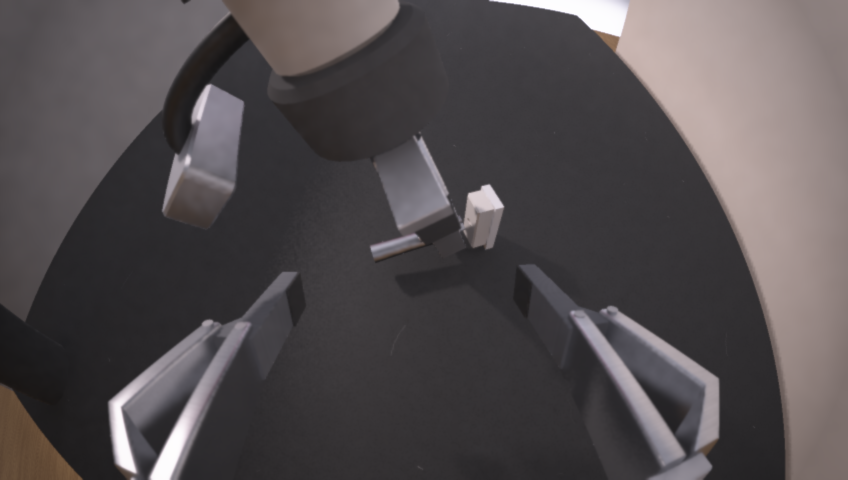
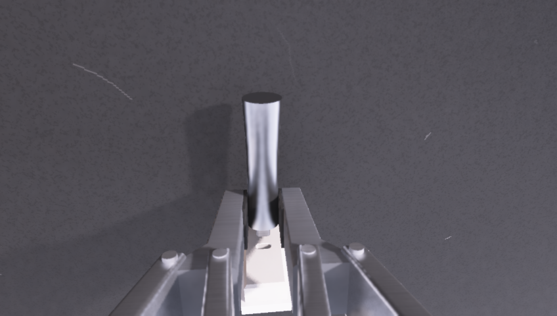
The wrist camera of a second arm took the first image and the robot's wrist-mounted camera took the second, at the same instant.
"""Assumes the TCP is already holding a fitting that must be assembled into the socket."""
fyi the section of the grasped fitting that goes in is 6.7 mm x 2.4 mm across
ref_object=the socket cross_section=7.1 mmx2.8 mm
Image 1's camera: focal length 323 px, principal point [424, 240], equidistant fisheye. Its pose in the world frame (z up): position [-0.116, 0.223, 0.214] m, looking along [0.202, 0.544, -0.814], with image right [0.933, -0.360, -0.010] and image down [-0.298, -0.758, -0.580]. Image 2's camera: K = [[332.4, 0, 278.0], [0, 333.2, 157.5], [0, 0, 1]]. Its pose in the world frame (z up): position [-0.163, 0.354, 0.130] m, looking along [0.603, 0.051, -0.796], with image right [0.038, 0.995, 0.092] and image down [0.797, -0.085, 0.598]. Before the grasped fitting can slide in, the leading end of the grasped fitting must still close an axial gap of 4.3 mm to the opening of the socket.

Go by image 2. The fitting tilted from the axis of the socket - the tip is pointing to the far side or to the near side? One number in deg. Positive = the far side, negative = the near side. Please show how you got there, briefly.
If it were straight, the fitting would be seen about 40° from end-on
It's seen about 44° from end-on
Its back end leans 44 - 40 = 4° to the far side, so its tip points to the near side
Answer: -4
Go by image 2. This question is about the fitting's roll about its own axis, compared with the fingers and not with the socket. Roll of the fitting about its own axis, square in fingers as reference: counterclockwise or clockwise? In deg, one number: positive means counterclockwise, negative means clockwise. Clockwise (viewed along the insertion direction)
3
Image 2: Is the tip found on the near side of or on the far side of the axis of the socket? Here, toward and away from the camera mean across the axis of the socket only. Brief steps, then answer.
Image 2: tip at [263, 234], socket at [263, 246]
Image 1: tip at [463, 226], socket at [469, 222]
Let g be the gap along the axis, d the offset away from image 2's camera, and s the offset to the right in image 2
s ≈ 0.2 mm
In image 2 it looks 5.3 mm out along the axis: 0.62 g + 0.78 d = 5.3
In image 1 it looks 5.0 mm out along the axis: 0.95 g + 0.27 d + 0.18 s = 5.0
Solving: g = 4.3 mm, d = 3.4 mm
Answer: Far side
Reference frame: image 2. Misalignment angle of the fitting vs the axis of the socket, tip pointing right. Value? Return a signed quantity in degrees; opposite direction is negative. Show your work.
Tip at [263, 234]
50 mm back along its center line: [262, 146]
If it were straight, that would be at [260, 151]
The difference has a component of 1.8 px right
At about 2.5 px/mm, that's 1.8 / 2.5 = 0.7 mm
Its back end leans asin(0.7 / 50) = 1° that way, so its tip points left
Answer: -1
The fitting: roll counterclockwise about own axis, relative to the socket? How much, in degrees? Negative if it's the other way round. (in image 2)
1
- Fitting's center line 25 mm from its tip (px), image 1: [432, 235]
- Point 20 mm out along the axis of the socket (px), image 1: [444, 229]
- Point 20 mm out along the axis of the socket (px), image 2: [262, 217]
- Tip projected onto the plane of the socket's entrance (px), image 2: [263, 240]
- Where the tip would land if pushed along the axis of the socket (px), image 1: [469, 224]
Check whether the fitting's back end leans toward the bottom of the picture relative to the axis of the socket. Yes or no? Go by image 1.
Yes
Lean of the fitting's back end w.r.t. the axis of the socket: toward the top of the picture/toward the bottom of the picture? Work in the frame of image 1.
Down
